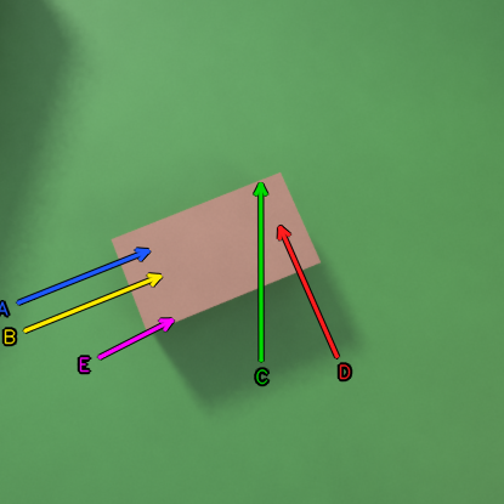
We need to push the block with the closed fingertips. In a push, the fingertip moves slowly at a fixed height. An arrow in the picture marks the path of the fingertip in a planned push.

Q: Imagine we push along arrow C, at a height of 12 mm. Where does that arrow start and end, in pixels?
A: From (261, 360) to (260, 184)

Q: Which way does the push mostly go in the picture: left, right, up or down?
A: up

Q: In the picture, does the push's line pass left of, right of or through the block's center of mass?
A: Right of it

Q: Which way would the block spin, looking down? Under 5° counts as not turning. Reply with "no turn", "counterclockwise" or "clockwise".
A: counterclockwise
